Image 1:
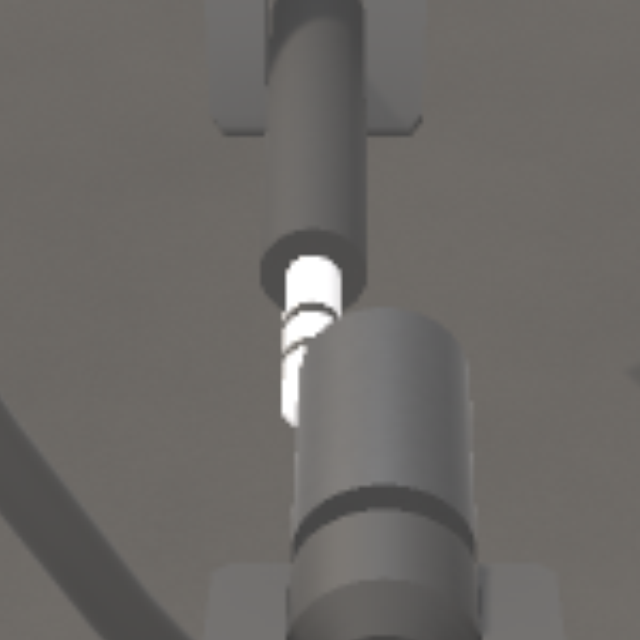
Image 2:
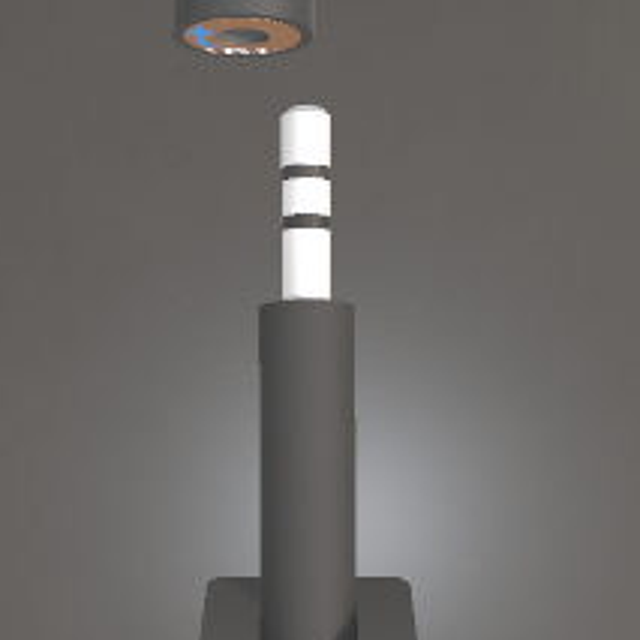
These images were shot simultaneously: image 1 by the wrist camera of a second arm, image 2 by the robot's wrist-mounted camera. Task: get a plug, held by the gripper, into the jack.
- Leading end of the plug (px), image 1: [311, 413]
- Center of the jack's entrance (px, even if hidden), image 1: [383, 377]
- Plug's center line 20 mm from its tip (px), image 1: [314, 219]
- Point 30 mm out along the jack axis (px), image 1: [383, 92]
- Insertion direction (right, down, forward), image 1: [0.00, 0.71, -0.70]
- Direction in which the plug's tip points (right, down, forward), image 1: [0.01, 0.71, -0.70]
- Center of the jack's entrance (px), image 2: [242, 36]
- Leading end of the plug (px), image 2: [305, 109]
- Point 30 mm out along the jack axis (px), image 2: [240, 477]
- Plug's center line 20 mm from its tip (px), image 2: [307, 390]
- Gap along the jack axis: 3.5 mm
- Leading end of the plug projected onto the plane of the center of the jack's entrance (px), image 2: [306, 60]
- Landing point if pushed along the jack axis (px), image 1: [309, 451]
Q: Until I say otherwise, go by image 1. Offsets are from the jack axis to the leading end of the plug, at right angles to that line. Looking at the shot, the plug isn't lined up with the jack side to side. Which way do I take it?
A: Right
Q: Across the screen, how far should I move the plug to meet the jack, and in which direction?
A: 4.2 mm to the right
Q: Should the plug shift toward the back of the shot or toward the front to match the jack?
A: Toward the front
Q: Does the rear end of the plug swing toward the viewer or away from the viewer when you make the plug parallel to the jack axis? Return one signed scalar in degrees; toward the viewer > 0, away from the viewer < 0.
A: 0
